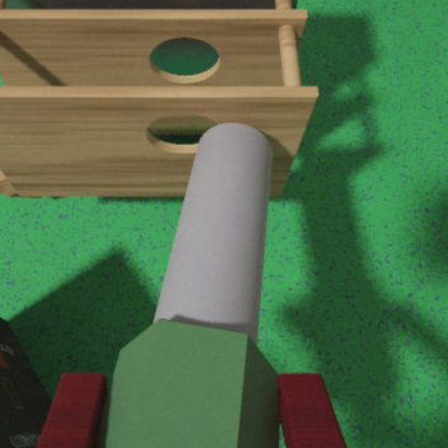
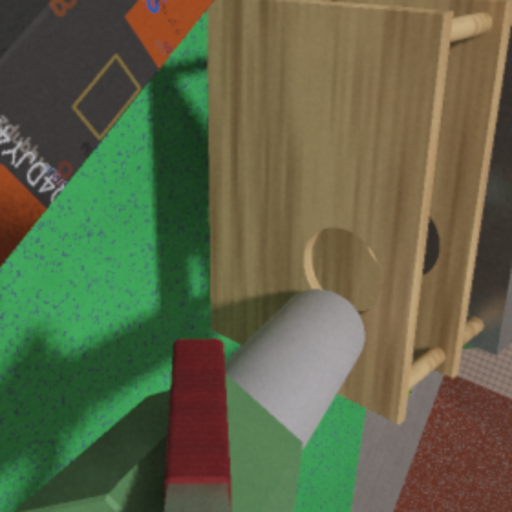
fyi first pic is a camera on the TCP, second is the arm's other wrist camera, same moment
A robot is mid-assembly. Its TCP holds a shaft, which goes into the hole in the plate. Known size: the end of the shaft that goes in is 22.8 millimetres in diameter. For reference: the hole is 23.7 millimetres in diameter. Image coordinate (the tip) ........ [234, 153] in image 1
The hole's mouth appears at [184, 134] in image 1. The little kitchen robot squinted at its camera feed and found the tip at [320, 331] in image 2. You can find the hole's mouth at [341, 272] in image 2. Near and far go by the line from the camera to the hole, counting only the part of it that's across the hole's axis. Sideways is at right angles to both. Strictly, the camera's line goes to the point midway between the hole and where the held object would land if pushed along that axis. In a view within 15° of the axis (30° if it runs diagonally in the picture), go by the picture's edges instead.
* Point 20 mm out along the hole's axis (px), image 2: [291, 299]
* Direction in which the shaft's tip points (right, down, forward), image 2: [0.41, -0.22, 0.89]
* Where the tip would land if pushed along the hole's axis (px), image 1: [234, 136]
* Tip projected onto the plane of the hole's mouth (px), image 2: [333, 323]
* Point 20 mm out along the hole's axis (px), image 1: [183, 193]
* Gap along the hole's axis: 5.8 mm
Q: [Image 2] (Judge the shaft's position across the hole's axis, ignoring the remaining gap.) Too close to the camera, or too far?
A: Too far.
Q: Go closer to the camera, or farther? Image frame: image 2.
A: Closer.
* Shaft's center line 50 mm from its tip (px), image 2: [253, 415]
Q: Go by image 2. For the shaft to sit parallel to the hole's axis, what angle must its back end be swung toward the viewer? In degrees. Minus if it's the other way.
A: -22
